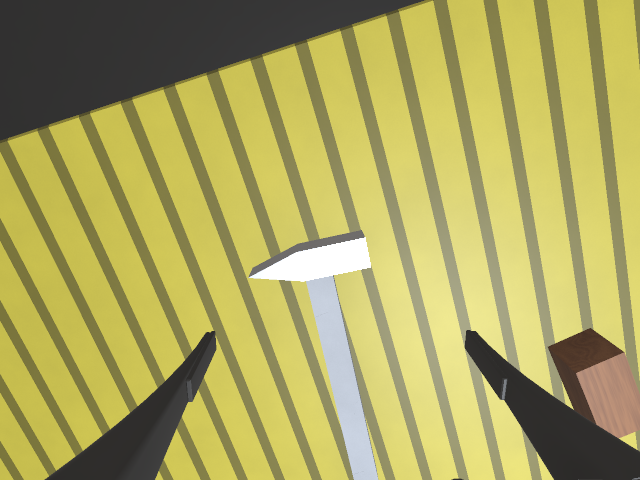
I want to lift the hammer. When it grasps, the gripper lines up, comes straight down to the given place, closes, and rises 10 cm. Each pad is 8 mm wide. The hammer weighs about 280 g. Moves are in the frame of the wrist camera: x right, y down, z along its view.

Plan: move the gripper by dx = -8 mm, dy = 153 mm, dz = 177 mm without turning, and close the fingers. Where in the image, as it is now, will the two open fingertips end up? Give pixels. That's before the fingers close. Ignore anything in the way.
[260, 471] and [380, 470]

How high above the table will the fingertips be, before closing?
9 mm

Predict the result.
It swings in the fingers, since they grip too far from its center of mass.

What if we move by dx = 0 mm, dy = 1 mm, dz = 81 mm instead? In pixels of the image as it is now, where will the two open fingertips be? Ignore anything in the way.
[250, 309] and [417, 308]

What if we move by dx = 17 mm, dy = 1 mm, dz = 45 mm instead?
[271, 321] and [467, 320]

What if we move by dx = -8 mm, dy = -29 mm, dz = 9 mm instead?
[202, 266] and [438, 265]
